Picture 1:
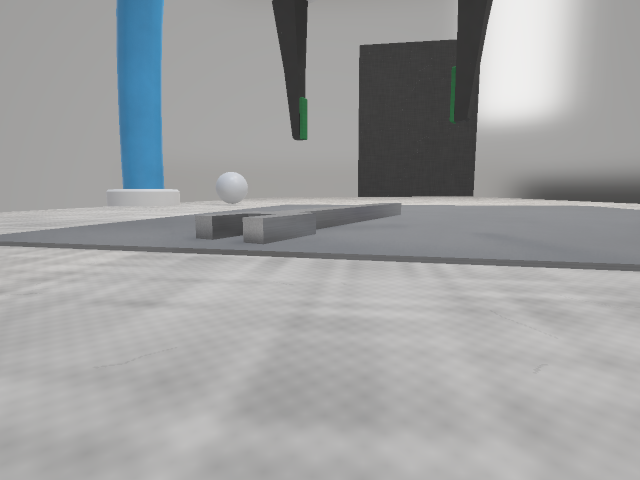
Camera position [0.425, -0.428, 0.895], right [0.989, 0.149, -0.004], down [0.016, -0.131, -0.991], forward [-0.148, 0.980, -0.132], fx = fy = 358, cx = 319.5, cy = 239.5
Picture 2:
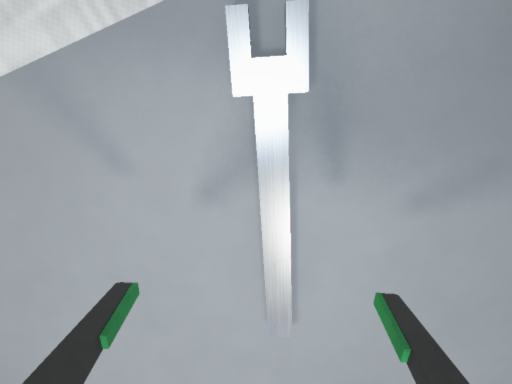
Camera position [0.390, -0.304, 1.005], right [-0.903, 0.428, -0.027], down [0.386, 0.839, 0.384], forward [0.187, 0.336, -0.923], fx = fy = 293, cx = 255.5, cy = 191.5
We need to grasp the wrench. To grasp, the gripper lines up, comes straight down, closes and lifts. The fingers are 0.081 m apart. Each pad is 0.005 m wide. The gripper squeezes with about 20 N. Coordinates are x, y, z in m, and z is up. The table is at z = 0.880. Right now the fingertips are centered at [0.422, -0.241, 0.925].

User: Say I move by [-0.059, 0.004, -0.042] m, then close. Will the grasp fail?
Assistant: Yes

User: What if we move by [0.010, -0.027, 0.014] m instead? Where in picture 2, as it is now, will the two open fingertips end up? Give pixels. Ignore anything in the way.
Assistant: [36, 263] and [328, 275]

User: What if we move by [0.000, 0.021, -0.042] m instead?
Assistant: [195, 260] and [356, 266]

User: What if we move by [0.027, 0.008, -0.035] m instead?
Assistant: [129, 267] and [297, 274]

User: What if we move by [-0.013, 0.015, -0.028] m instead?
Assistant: [207, 259] and [390, 266]
